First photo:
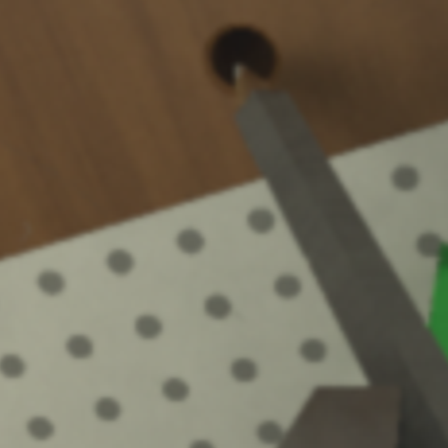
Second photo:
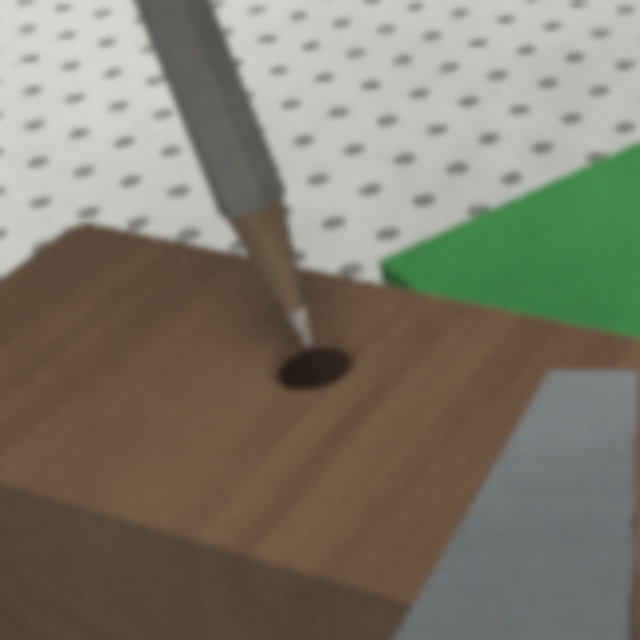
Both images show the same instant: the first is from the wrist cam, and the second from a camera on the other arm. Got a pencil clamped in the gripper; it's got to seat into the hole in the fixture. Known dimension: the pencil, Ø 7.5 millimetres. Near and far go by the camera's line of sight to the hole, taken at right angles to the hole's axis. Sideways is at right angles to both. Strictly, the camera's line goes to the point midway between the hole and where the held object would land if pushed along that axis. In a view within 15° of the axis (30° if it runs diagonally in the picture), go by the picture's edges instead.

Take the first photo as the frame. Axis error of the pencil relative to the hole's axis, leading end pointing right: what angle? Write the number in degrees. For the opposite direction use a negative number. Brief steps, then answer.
Leading end at (238, 67)
50 mm back along its center line: (339, 249)
If it were straight, that would be at (153, 256)
The difference has a component of 166.2 px right
At about 10.77 px/mm, that's 166.2 / 10.77 = 15.4 mm
Its tail end leans asin(15.4 / 50) = 18° that way, so its leading end points left
=> -18
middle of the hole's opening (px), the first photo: (242, 60)
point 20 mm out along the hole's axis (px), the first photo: (213, 123)
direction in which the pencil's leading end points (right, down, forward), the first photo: [-0.31, -0.32, 0.89]
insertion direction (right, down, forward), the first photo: [0.03, -0.33, 0.94]
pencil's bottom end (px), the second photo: (309, 344)
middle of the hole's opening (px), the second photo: (313, 363)
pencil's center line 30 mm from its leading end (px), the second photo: (206, 86)
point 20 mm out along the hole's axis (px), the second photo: (280, 205)
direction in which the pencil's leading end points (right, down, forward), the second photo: [0.31, 0.93, 0.19]
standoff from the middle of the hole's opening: 2.5 mm
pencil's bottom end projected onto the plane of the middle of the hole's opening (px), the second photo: (312, 363)
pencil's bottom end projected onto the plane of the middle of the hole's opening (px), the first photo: (242, 60)
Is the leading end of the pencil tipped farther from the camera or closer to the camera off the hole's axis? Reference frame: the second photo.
closer
